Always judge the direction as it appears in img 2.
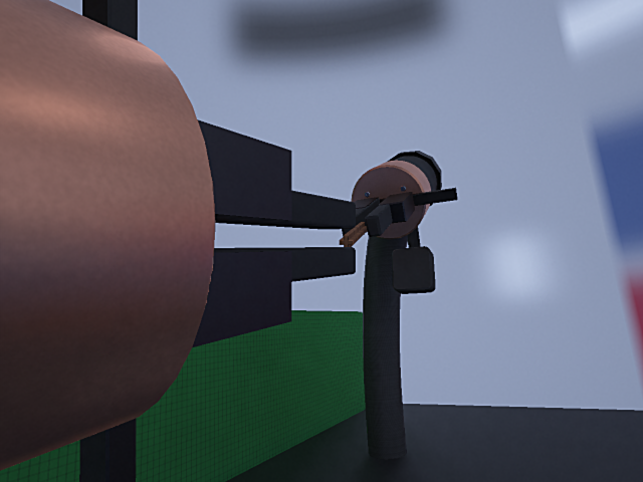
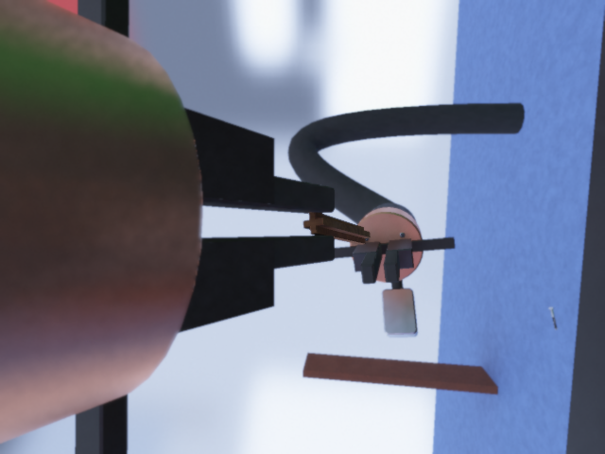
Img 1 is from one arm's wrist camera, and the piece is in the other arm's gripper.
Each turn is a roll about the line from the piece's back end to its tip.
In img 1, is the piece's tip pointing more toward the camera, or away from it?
Toward
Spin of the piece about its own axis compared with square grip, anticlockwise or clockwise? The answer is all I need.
Anticlockwise
